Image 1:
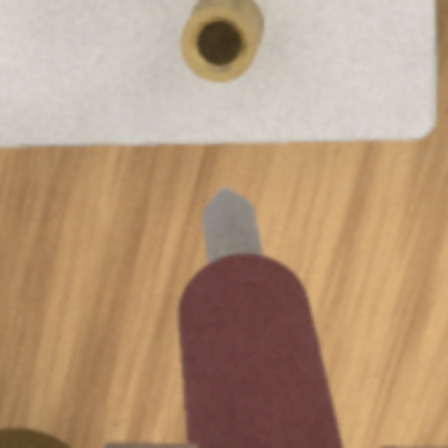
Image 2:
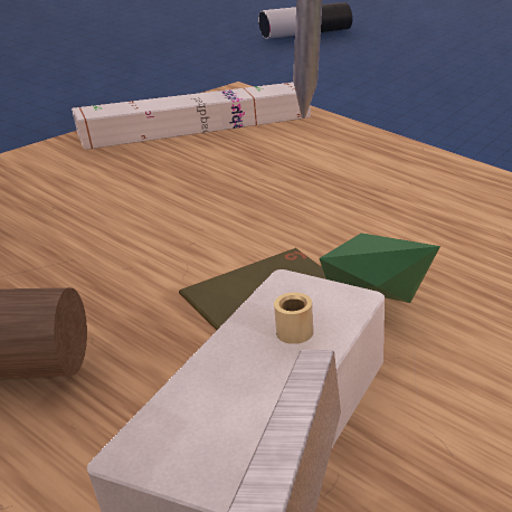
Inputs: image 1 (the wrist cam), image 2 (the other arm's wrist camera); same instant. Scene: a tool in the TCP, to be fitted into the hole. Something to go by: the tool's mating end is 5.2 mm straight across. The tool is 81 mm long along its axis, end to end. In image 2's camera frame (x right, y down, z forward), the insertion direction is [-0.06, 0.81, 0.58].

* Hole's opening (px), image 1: (218, 45)
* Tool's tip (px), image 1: (224, 189)
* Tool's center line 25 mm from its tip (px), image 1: (240, 290)
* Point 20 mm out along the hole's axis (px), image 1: (198, 91)
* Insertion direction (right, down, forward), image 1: [0.14, -0.39, 0.91]
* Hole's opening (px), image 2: (293, 302)
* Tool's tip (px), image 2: (303, 118)
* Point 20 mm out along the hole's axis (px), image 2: (288, 233)
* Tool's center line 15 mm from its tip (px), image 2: (307, 46)
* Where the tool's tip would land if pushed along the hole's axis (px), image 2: (312, 293)
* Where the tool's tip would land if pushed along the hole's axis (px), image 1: (266, 63)
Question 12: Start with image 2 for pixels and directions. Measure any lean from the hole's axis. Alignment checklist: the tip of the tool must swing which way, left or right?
right
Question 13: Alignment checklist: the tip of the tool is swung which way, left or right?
left
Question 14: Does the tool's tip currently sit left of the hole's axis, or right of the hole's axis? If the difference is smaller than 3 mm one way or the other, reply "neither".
Right
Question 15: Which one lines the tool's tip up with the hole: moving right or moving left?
Left
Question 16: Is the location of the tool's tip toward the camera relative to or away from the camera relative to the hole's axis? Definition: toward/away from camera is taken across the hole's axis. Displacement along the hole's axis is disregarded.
Away
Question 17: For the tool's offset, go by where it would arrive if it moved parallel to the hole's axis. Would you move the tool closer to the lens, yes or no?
Yes
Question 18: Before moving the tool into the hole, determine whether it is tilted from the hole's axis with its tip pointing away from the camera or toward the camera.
Toward
